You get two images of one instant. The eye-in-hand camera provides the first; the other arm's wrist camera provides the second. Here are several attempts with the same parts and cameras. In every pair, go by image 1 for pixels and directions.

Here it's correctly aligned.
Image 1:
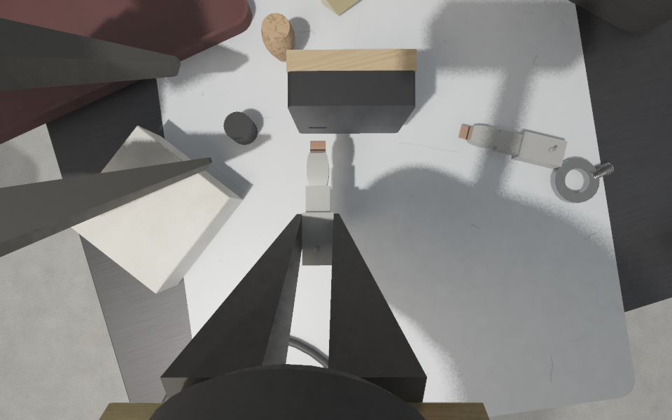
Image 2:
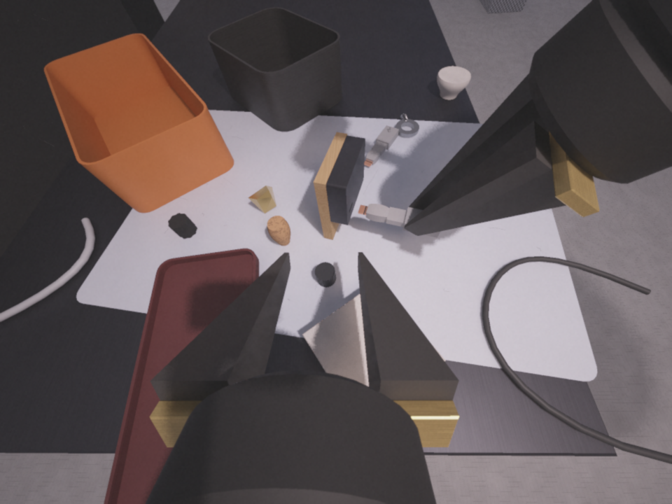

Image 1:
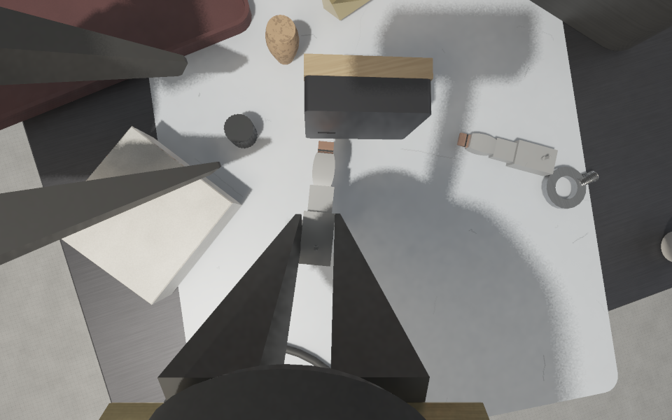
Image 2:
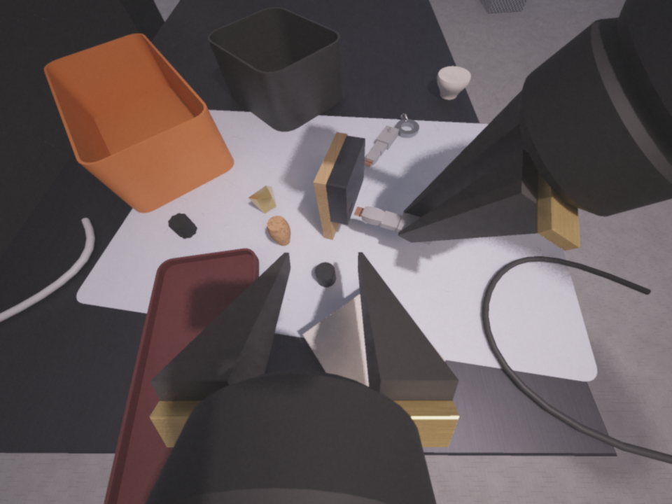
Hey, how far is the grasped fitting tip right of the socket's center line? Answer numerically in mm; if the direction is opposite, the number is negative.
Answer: 0
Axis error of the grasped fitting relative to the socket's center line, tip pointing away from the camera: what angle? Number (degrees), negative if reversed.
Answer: 1
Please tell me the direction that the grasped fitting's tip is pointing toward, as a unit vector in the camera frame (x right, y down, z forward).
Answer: [0.09, -1.00, 0.04]

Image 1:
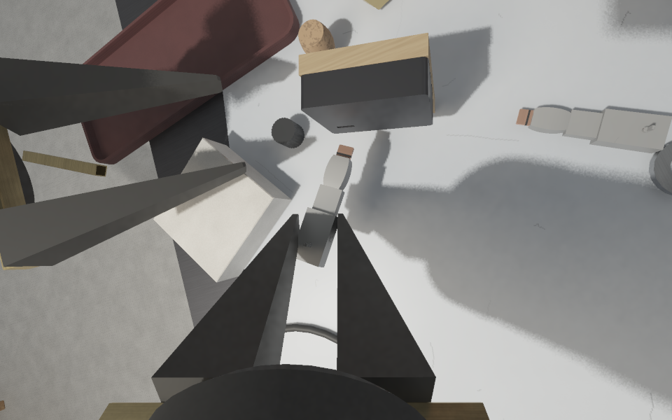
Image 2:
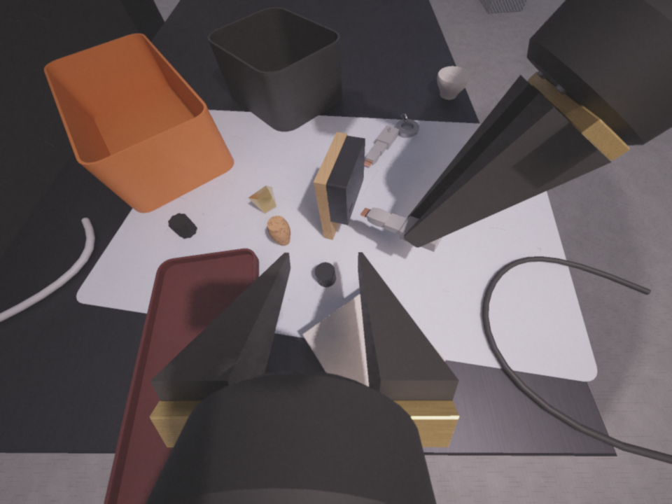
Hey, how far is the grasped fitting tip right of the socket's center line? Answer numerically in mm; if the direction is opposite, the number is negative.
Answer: 1
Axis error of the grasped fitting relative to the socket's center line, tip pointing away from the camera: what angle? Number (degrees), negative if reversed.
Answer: 4
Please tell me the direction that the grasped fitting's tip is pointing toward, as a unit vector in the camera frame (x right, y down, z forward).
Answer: [0.32, -0.94, 0.08]

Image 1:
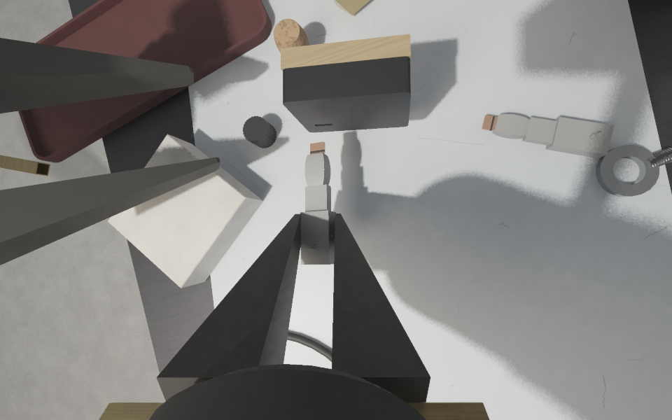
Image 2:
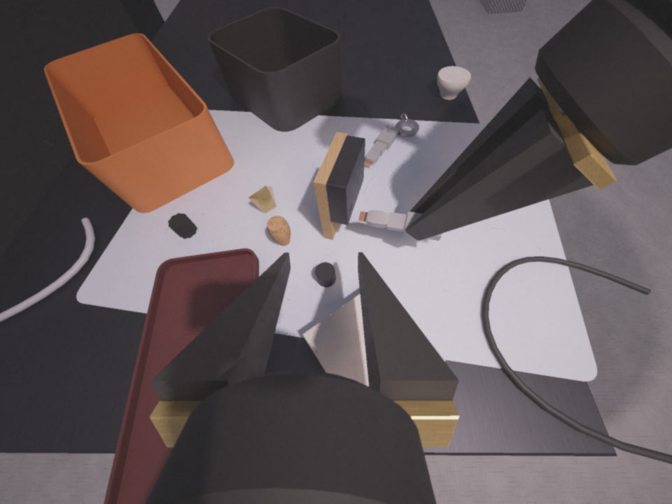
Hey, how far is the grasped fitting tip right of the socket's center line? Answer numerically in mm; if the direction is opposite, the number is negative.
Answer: -4
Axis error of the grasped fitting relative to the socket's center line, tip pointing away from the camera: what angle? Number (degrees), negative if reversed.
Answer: 4
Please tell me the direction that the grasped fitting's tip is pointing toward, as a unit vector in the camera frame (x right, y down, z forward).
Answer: [-0.02, -0.99, 0.11]

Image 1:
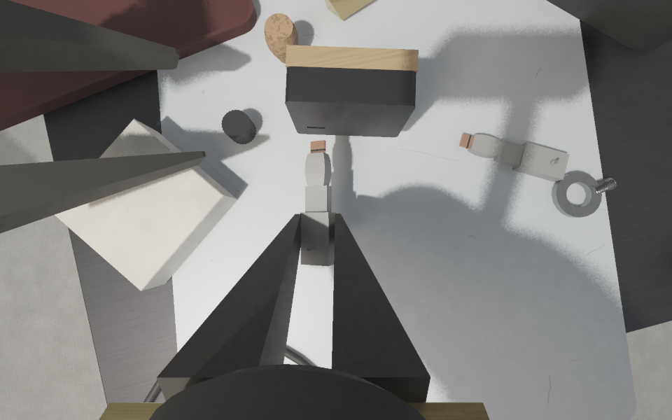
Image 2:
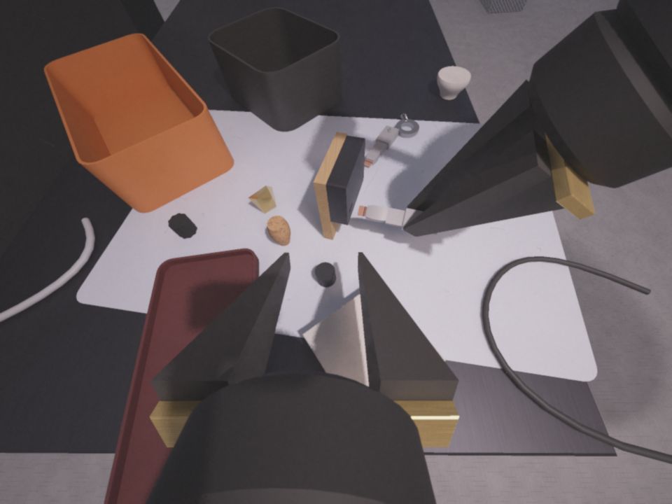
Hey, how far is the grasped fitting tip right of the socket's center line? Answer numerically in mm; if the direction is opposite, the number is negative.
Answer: 1
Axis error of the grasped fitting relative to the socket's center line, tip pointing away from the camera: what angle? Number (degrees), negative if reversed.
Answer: -2
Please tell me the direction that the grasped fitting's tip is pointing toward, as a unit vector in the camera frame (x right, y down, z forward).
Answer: [0.00, -1.00, 0.02]
